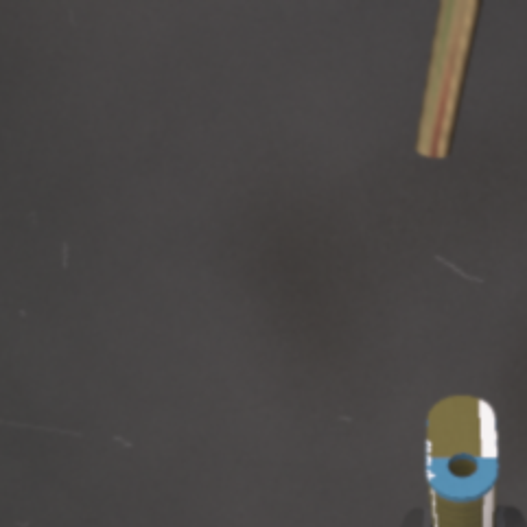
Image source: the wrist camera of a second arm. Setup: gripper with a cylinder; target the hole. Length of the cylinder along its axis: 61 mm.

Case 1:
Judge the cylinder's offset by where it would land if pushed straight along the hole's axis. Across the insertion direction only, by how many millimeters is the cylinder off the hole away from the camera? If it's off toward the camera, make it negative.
+3 mm
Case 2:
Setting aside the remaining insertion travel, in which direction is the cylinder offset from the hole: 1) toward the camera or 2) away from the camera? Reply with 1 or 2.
2
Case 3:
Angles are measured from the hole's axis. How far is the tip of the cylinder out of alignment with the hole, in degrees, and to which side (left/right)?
11 degrees, left
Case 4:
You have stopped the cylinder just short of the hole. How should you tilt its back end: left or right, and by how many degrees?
Left, 11°
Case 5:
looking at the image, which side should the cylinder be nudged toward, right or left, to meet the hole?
right
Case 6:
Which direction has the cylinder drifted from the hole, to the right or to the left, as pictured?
It has drifted to the left.
